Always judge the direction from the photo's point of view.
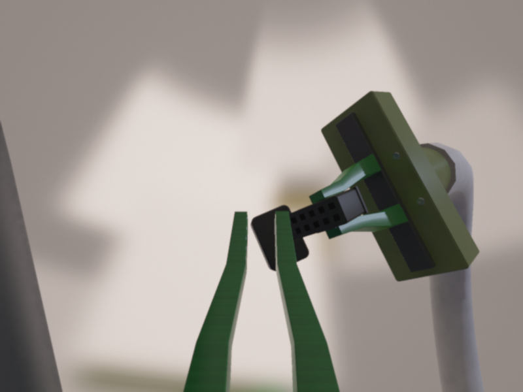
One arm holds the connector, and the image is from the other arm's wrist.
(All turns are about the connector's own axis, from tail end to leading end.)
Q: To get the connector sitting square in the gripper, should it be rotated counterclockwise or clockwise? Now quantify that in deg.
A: Counterclockwise, 4 degrees
